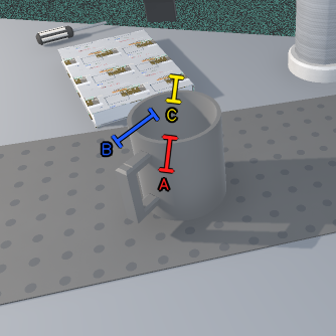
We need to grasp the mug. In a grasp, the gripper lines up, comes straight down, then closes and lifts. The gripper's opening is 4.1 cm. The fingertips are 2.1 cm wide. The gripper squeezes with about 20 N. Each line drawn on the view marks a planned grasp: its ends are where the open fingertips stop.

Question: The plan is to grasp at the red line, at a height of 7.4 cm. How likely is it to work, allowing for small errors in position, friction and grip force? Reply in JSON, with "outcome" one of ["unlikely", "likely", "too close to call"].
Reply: {"outcome": "likely"}
